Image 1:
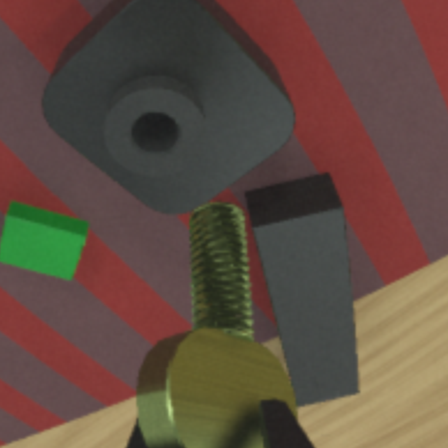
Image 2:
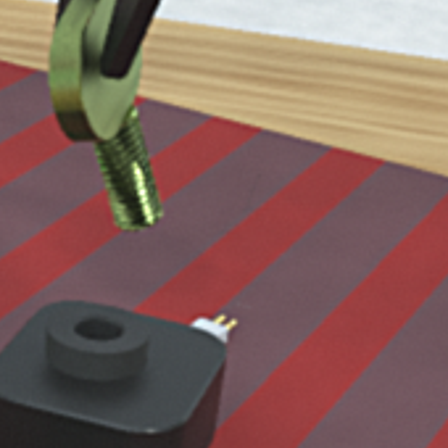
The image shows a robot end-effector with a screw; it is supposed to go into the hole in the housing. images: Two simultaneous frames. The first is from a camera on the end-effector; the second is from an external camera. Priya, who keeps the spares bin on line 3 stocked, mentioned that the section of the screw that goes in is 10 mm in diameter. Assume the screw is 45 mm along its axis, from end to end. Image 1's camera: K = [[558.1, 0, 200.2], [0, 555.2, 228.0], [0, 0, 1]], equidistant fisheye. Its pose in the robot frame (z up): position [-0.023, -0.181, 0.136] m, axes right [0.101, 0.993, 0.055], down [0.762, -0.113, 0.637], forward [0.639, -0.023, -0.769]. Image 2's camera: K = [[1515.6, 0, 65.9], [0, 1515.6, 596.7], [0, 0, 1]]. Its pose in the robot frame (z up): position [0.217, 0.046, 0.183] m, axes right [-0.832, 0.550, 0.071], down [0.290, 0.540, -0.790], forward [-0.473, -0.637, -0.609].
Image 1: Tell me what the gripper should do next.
Tilt the screw's tail end 21.2° toward the camera, pivoting on its tip. Shift the screw 11.1 mm left. Then push it straight in.
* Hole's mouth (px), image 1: x=155, y=134
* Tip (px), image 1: x=216, y=215
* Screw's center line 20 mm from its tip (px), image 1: x=222, y=322
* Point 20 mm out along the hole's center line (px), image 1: x=154, y=186
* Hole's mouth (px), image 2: x=98, y=327
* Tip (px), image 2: x=139, y=217
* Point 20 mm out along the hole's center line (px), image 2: x=106, y=242
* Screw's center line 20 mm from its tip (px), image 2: x=115, y=130
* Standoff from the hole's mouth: 30.0 mm
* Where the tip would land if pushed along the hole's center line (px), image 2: x=125, y=350
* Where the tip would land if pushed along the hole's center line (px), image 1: x=205, y=131

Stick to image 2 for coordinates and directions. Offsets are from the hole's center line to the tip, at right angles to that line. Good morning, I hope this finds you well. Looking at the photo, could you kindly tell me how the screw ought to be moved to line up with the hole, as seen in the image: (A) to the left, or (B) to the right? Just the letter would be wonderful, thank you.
A

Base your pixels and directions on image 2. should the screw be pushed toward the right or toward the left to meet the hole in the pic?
toward the left

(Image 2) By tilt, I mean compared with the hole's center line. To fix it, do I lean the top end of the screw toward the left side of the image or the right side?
Right side

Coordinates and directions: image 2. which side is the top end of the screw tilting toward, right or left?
left
